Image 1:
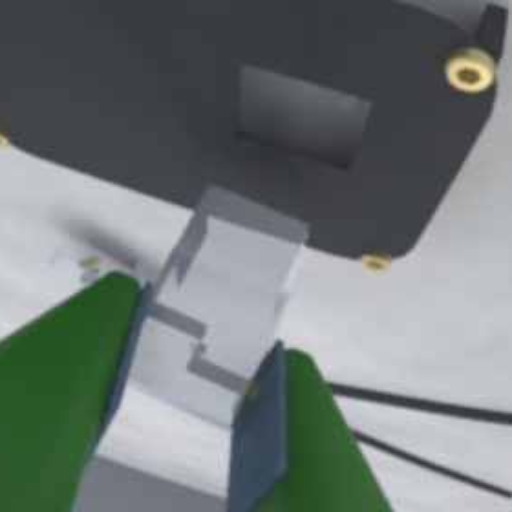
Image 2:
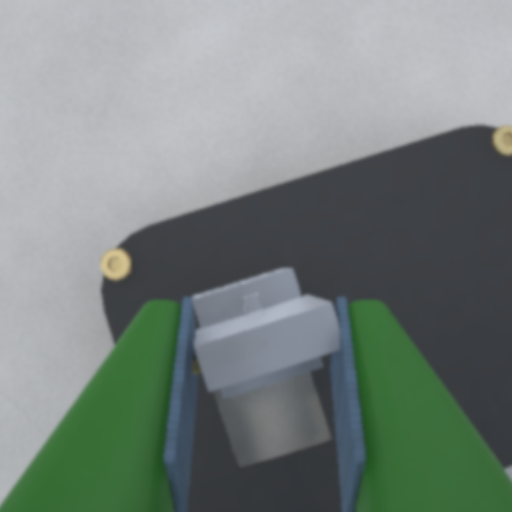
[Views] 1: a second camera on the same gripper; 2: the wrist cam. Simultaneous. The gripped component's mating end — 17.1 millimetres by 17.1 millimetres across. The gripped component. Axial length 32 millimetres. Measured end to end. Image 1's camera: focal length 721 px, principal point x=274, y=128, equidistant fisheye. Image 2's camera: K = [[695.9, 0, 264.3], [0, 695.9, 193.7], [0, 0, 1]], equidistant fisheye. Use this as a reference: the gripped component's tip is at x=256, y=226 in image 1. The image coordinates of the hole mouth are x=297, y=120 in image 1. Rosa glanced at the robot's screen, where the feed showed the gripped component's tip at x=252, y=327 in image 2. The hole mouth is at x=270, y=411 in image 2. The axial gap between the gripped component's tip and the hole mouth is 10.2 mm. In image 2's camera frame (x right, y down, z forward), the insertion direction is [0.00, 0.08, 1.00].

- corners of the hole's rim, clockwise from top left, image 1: x=238, y=62, x=371, y=102, x=349, y=171, x=234, y=136
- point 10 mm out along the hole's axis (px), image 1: x=278, y=175
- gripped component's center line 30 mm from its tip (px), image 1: x=176, y=388
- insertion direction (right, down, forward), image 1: [0.30, -0.79, 0.54]
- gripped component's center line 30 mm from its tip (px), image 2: x=268, y=345
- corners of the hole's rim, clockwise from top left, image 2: x=208, y=380, x=303, y=351, x=332, y=441, x=238, y=469
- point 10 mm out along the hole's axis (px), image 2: x=271, y=423
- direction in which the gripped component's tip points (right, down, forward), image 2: [-0.10, 0.11, 0.99]
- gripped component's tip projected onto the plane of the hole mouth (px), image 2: x=252, y=321
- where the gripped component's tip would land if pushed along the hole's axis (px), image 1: x=275, y=176

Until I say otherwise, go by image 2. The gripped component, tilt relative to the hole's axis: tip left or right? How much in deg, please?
left, 5°

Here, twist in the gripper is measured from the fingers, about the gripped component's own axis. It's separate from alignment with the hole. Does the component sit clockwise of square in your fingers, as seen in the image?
No

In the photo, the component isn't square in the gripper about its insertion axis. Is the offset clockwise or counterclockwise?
Counterclockwise

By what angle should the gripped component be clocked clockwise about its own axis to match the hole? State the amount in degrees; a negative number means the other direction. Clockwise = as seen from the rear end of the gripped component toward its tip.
0

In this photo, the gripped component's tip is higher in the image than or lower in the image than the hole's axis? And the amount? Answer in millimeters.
higher, 18 mm

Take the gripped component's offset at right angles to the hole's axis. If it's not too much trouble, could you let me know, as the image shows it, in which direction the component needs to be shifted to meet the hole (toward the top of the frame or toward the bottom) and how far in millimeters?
Toward the bottom of the frame, 18 mm

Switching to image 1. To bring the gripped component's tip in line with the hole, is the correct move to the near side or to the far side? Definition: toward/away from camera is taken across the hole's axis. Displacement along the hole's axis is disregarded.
near side

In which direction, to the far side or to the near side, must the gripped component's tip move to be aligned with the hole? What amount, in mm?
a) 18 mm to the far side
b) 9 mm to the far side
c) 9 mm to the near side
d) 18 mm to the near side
d
